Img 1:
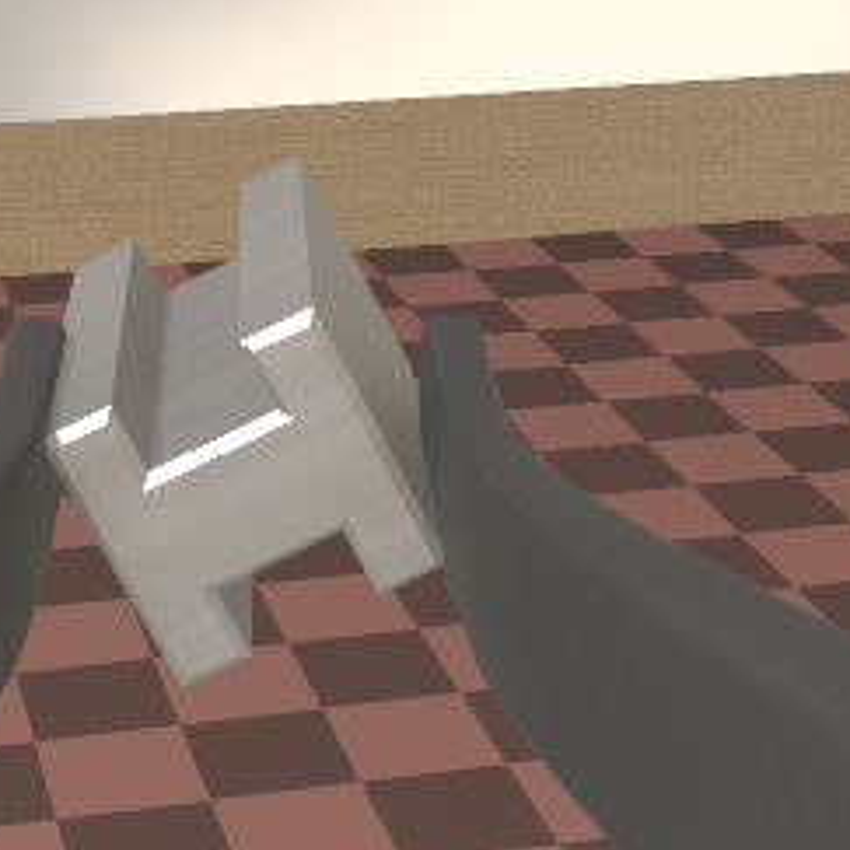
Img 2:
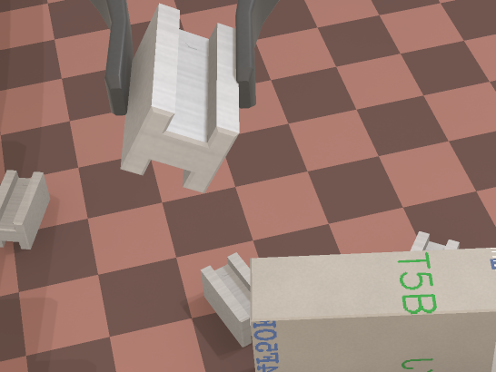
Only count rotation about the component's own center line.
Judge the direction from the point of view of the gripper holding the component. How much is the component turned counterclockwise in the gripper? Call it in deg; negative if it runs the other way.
27
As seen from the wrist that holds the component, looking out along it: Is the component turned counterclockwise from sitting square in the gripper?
yes
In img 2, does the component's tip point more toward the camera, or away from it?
toward
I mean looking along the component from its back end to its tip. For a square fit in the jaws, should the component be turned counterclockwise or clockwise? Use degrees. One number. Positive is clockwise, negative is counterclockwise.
27
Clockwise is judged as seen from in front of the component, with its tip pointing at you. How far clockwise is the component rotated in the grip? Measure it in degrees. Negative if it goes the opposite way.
27
